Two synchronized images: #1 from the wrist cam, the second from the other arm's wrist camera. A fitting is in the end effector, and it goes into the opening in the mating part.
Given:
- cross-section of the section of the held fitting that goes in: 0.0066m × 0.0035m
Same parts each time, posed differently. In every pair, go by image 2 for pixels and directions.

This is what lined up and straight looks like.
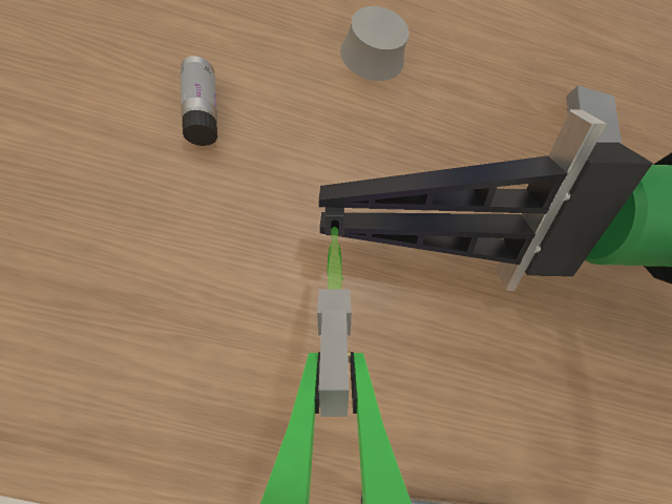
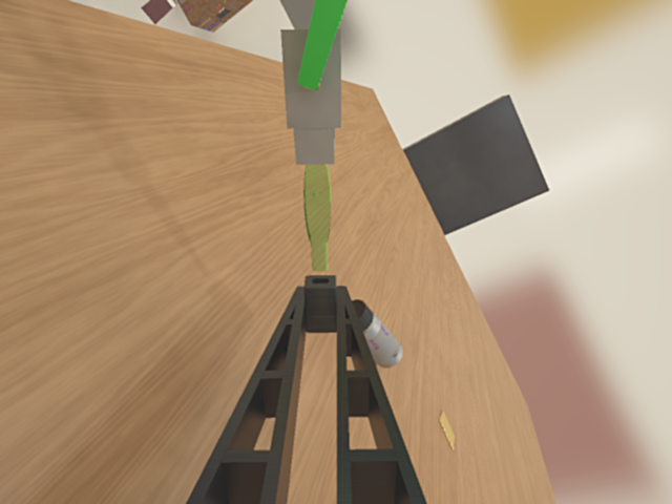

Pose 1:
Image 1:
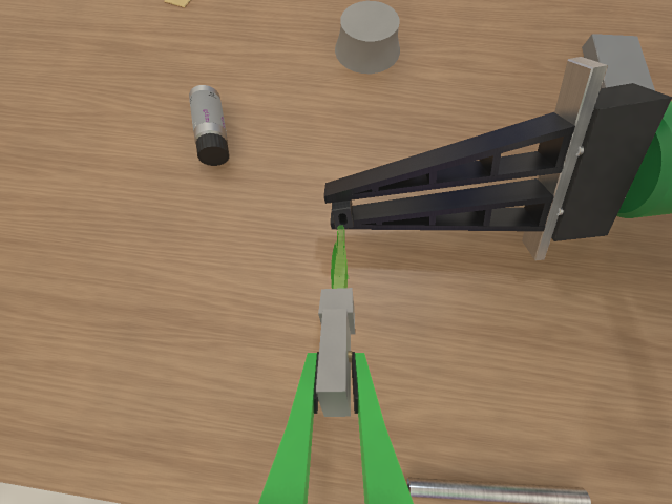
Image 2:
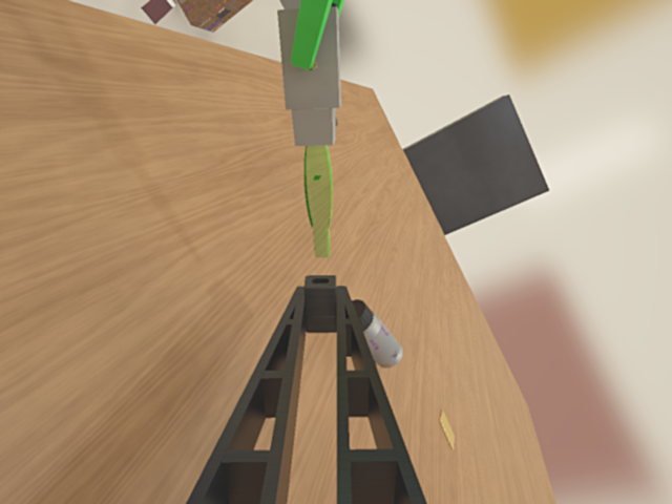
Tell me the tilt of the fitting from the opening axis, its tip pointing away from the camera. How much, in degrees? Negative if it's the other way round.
-2
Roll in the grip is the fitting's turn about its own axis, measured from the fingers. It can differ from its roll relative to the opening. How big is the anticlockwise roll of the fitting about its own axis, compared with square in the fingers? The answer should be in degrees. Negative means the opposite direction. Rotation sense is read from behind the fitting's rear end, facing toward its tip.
6
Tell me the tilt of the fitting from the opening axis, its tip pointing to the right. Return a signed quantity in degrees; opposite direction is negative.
1
